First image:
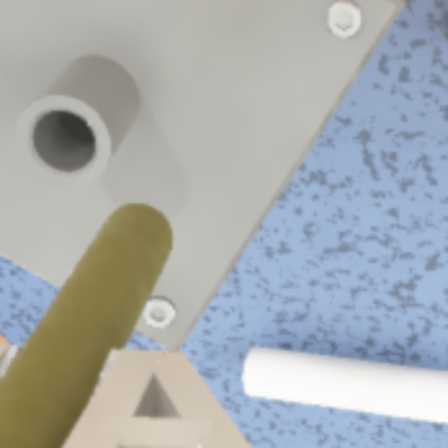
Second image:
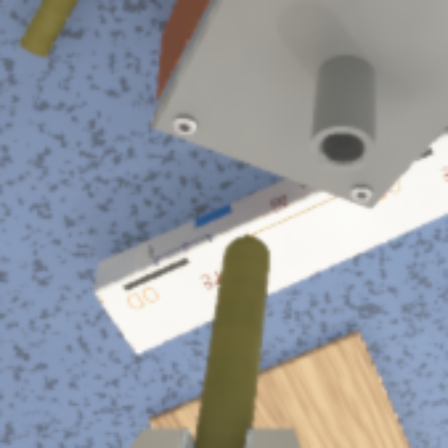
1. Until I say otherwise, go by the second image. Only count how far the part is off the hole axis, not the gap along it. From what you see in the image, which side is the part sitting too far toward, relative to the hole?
The left
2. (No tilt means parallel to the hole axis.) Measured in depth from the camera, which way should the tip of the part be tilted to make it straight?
Away from the camera
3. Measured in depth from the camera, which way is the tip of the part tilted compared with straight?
Toward the camera
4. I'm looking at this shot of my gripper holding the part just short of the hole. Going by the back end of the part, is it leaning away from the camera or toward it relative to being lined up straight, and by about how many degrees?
Away from the camera, 2.3°
